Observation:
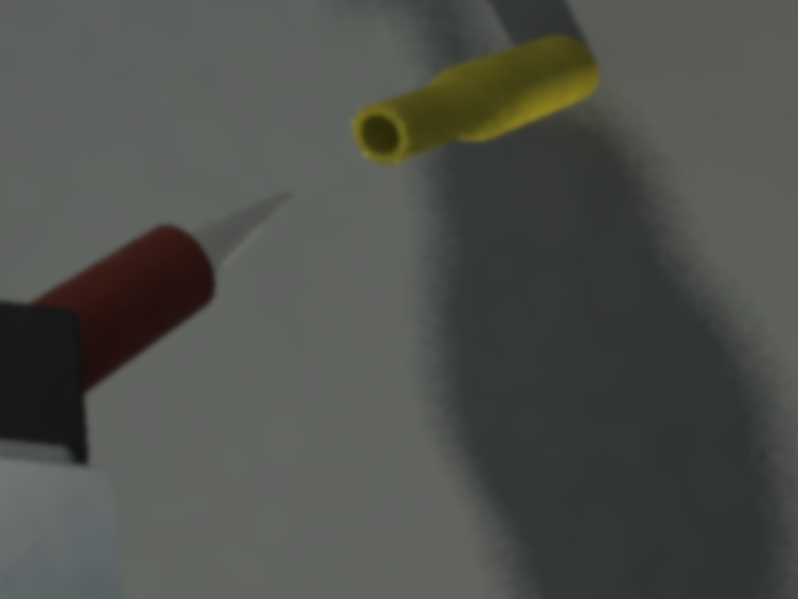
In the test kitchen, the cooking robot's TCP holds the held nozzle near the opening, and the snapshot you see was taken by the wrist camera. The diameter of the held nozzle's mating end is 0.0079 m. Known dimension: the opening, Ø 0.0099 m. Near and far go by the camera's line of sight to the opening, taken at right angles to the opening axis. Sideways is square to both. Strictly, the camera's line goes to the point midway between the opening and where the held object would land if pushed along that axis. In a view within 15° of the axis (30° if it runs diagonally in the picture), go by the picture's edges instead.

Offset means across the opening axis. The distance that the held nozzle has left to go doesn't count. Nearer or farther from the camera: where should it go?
farther

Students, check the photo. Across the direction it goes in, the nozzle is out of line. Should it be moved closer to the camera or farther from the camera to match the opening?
Farther

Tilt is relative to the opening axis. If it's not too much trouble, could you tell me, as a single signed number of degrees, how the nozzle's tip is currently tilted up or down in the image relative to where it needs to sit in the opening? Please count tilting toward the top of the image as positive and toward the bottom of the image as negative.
+7°

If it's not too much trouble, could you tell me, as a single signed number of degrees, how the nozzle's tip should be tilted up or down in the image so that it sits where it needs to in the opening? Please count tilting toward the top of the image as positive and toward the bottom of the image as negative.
-7°

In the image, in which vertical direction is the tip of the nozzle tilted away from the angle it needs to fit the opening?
Up
